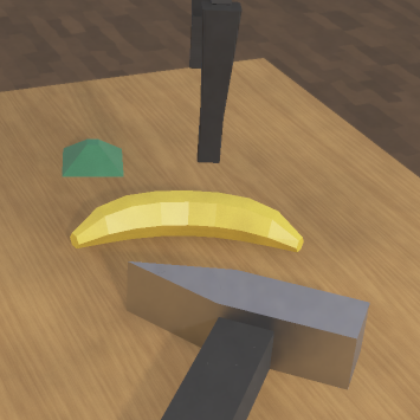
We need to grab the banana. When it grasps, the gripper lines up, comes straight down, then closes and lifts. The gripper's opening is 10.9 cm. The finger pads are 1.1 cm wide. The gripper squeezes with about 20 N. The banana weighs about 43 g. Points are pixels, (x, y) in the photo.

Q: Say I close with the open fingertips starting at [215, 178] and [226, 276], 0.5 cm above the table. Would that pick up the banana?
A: Yes
